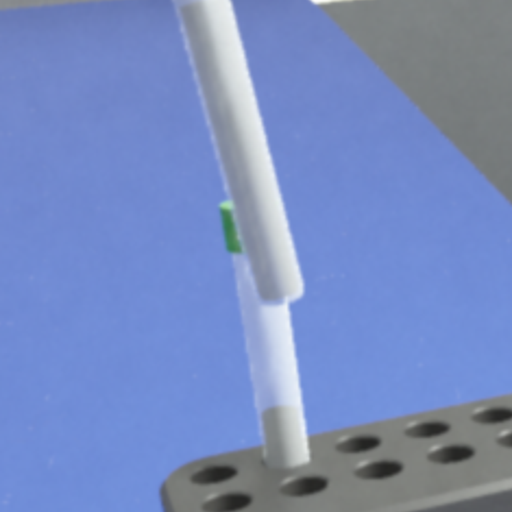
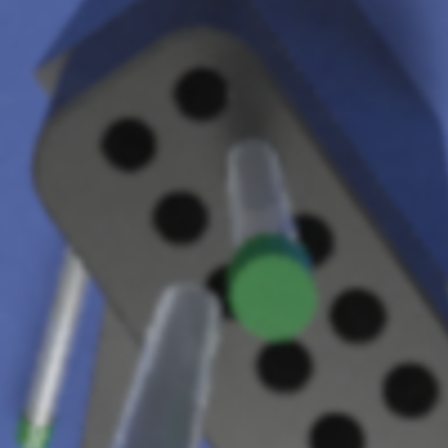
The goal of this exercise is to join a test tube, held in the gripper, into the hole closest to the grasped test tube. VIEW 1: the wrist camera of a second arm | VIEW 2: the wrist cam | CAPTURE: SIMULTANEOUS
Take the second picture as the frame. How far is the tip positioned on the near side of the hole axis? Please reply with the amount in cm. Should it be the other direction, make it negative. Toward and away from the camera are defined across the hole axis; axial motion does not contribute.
0.0

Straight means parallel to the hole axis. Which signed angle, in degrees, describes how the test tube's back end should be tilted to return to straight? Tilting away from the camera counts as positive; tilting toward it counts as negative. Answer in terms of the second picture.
+4.8°

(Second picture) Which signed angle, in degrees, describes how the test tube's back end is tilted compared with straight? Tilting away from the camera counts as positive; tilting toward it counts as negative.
-4.8°

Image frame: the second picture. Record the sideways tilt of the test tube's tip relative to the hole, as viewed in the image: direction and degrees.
Right, 5.1°

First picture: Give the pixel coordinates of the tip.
[280, 298]

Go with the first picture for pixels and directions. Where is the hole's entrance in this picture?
[303, 485]

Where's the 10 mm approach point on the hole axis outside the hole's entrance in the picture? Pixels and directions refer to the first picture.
[296, 435]

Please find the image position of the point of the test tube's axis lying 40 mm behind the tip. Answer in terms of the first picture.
[218, 65]

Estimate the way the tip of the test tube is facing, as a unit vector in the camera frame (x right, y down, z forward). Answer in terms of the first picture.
[0.19, 0.88, 0.44]

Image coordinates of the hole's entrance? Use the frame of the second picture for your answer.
[180, 218]

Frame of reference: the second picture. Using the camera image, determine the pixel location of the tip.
[189, 313]

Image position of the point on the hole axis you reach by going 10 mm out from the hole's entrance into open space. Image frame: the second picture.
[180, 241]

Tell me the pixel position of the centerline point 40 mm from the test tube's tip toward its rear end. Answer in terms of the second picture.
[157, 442]

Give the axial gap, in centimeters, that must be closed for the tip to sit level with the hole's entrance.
3.5 cm

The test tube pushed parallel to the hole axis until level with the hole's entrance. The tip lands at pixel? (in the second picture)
[188, 219]

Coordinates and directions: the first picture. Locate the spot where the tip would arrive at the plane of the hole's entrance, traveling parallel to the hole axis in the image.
[307, 482]
